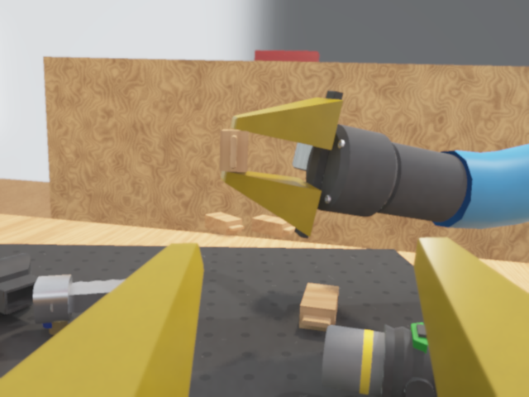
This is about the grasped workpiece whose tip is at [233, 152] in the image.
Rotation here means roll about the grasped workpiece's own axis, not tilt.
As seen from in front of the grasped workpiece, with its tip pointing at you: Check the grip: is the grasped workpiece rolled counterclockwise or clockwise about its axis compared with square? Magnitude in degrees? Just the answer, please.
10° counterclockwise
